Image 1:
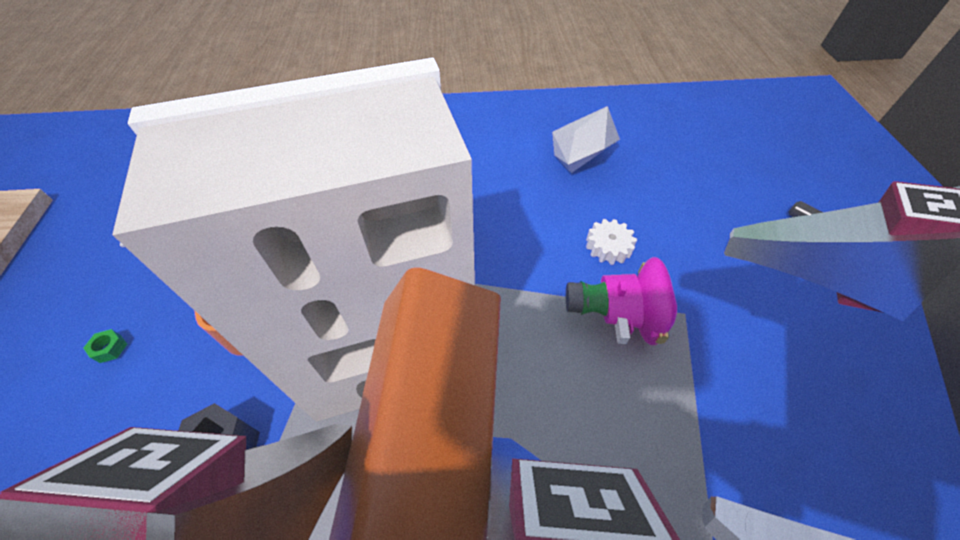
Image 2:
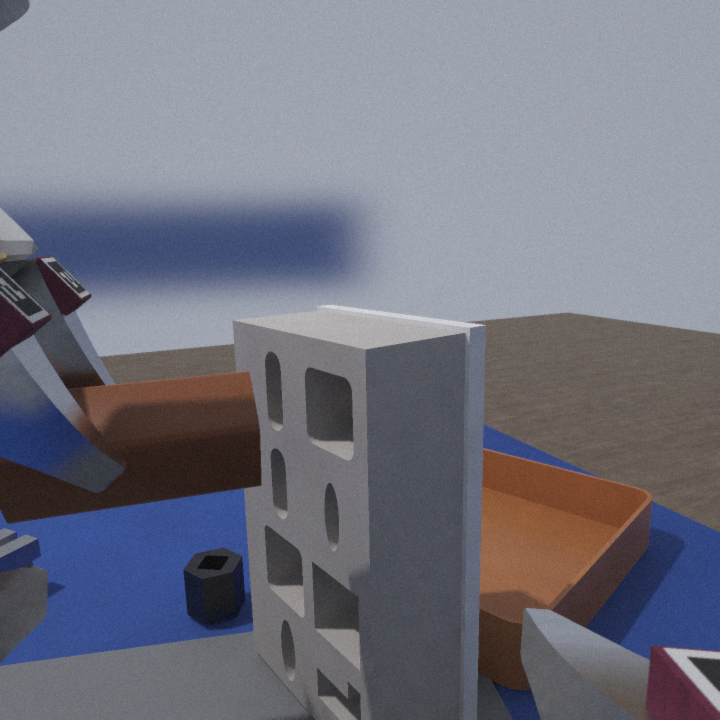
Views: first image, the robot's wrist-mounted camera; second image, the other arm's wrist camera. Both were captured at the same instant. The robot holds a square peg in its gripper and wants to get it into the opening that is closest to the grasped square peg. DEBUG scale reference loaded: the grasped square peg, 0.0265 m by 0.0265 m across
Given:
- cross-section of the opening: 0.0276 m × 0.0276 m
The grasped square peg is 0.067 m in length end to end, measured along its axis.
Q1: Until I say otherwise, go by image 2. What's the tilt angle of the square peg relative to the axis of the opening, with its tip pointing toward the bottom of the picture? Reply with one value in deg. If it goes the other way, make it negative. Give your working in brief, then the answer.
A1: Tip at (255, 427)
50 mm back along its center line: (72, 450)
If it were straight, that would be at (72, 470)
The difference has a component of 20.8 px toward the top of the picture
At about 3.83 px/mm, that's 20.8 / 3.83 = 5.4 mm
Its back end leans asin(5.4 / 50) = 6° that way, so its tip points toward the bottom of the picture
Answer: 6
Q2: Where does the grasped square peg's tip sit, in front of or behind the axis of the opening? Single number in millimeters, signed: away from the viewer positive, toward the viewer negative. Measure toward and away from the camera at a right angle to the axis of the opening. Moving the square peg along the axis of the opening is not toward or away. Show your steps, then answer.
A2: Image 2: tip at (255, 427), opening at (328, 412)
Image 1: tip at (440, 302), opening at (408, 233)
Let g be the gap along the axis, d the offset away from image 2's camera, and s the offset downward in image 2
s ≈ -0.6 mm
In image 2 it looks 22.1 mm out along the axis: 0.85 g + 0.53 d = 22.1
In image 1 it looks 3.2 mm across the axis (right is positive): -0.95 d + 0.3 s = 3.2
Solving: g = 28.2 mm, d = -3.6 mm
Answer: -3.6
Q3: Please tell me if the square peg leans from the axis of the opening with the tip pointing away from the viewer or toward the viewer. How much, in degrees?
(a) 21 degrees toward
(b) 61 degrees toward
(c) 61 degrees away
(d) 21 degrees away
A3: a
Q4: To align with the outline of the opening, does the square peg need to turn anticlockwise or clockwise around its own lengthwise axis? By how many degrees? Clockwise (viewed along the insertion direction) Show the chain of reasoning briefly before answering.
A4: Across its tip, its midline runs from (250, 398) to (261, 461)
Matched to the opening, that would run from (251, 415) to (259, 442)
So it's rolled about 27° clockwise
Answer: Anticlockwise, 27 degrees
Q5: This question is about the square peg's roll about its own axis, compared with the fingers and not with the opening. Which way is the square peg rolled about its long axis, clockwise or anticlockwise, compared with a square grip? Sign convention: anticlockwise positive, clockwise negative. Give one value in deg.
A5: -27
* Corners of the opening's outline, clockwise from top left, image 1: (354, 213), (448, 192), (453, 249), (374, 269)
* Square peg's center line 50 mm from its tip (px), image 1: (409, 511)
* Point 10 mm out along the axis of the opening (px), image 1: (415, 257)
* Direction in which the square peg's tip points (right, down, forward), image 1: [0.08, -0.82, 0.57]
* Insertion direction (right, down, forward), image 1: [-0.30, -0.77, 0.56]
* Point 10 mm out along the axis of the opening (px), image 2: (302, 418)
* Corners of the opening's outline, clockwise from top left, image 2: (304, 365), (351, 379), (353, 463), (307, 441)
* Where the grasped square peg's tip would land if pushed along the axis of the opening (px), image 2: (333, 409)
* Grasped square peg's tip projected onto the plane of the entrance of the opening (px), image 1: (418, 227)
